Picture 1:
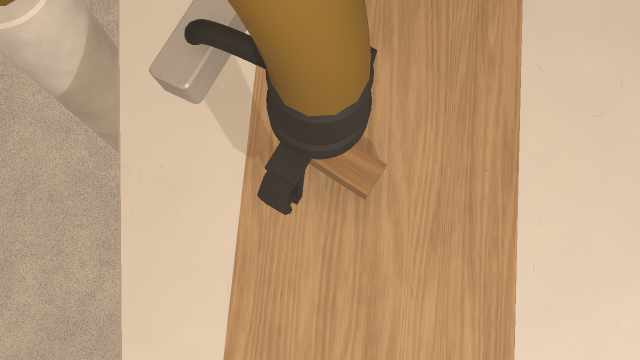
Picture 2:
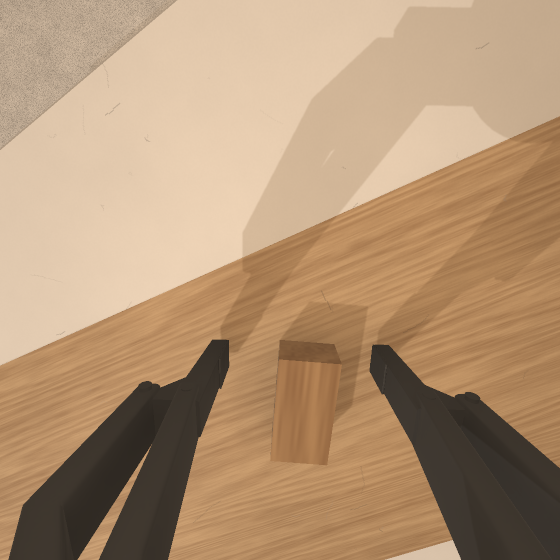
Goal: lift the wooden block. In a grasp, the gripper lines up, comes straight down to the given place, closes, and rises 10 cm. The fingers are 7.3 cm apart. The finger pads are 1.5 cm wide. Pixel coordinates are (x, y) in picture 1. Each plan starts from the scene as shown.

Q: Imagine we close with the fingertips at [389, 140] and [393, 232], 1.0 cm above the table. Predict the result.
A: A finger catches its edge, and pushes it aside.

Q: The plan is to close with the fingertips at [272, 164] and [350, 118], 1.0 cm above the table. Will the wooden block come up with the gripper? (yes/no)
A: no

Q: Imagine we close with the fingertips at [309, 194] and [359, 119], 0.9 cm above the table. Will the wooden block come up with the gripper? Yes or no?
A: Yes

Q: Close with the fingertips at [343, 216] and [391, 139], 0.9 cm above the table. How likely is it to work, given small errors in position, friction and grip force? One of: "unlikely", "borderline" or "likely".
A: likely

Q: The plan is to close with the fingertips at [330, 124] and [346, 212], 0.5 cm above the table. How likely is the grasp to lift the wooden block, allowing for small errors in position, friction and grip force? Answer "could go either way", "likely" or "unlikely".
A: likely

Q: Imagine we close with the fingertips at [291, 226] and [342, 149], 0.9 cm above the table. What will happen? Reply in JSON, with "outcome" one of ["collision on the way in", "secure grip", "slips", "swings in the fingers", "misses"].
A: {"outcome": "collision on the way in"}

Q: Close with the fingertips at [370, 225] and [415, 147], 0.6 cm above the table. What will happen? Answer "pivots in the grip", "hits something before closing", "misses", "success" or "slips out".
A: misses

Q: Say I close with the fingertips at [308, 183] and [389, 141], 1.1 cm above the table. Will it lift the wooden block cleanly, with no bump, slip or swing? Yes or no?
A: Yes

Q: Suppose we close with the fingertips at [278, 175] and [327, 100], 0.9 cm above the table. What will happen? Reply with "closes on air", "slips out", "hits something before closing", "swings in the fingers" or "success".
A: closes on air

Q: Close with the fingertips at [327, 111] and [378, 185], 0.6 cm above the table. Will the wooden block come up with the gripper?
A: No.
